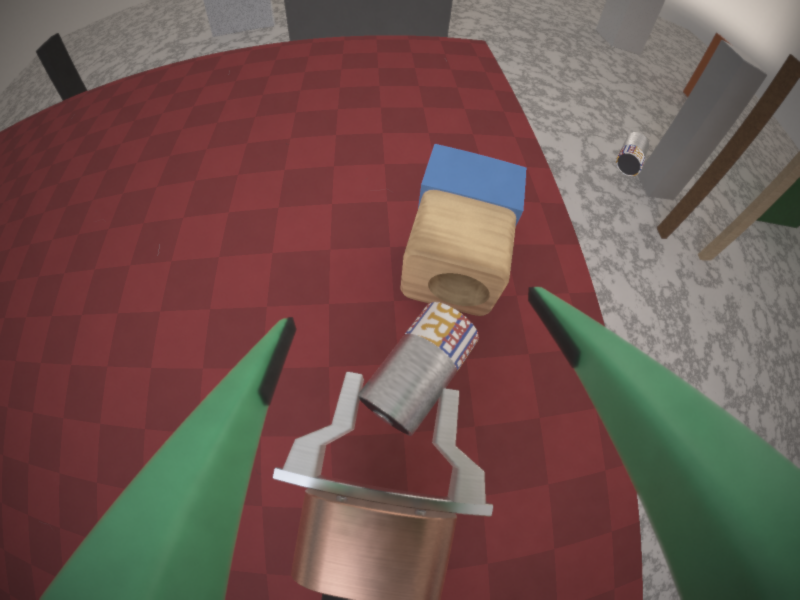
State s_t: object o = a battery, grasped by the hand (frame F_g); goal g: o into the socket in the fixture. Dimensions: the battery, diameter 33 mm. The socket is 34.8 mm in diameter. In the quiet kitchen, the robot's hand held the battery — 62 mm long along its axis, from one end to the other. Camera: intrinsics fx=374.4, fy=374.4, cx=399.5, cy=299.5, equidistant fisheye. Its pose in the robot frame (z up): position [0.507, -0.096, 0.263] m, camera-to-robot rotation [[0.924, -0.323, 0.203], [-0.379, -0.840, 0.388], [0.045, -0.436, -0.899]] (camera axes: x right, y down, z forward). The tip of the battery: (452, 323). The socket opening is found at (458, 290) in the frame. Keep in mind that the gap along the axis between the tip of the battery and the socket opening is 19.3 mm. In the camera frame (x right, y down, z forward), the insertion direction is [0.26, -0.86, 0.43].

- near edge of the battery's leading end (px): (455, 309)
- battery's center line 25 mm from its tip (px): (425, 359)
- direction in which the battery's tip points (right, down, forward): [0.58, -0.72, 0.38]
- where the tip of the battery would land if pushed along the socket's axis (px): (459, 292)
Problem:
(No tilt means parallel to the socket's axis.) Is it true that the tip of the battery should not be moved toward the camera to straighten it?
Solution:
No
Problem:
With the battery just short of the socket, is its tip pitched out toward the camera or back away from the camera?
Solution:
Back away from the camera
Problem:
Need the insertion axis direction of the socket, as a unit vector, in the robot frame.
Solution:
[0.60, 0.80, 0.00]
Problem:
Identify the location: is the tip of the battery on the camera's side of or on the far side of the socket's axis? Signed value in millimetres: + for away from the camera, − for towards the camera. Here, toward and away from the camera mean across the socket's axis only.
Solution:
1.4
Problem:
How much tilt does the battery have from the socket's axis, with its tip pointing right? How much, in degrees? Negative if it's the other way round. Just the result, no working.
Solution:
21
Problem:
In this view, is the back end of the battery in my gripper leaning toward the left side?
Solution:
Yes
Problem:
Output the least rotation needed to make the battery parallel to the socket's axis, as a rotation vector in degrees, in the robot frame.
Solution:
[0, 0, 21]
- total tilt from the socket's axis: 21°
